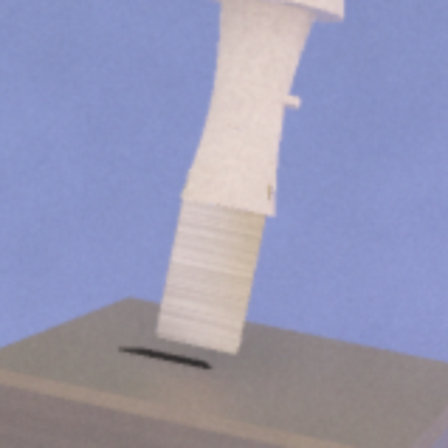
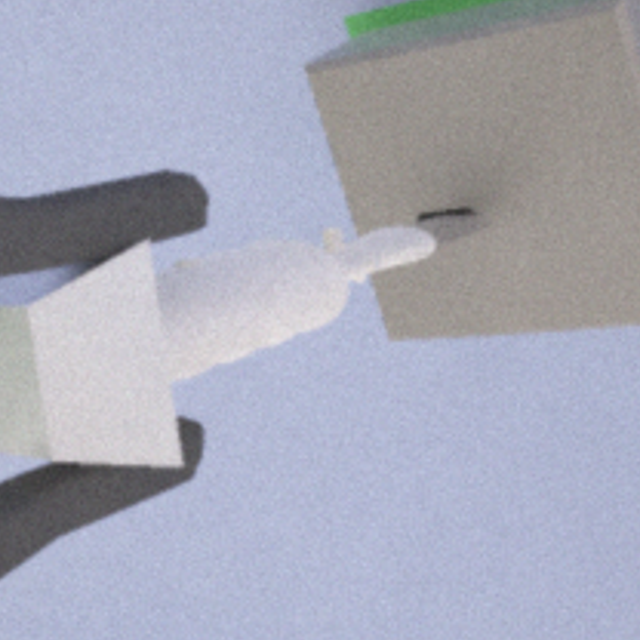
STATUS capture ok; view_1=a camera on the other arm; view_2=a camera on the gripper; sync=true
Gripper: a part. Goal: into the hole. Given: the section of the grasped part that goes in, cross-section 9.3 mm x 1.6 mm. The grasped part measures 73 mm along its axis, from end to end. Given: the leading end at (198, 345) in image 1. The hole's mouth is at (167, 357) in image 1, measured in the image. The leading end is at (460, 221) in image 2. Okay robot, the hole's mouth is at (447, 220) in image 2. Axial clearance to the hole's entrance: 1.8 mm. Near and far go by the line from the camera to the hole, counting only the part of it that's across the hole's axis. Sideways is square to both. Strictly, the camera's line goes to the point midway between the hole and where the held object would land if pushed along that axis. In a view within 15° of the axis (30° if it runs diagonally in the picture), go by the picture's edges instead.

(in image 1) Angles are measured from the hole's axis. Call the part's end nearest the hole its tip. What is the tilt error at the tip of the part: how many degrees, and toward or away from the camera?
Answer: 11° toward the camera
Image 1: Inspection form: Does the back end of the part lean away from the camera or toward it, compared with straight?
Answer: The back end leans 11° away from the camera.
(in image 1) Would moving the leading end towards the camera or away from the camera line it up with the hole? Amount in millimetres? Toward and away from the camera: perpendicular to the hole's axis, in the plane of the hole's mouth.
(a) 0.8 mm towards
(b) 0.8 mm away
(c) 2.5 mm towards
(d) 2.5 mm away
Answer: b
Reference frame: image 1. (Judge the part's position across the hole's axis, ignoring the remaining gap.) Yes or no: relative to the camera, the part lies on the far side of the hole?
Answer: No
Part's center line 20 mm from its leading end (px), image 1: (237, 154)
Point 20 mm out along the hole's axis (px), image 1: (190, 165)
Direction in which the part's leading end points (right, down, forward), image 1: [-0.20, 0.98, 0.02]
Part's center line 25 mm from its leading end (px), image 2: (342, 264)
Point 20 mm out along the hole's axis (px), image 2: (362, 288)
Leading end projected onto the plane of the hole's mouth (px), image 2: (467, 215)
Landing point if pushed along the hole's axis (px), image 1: (196, 362)
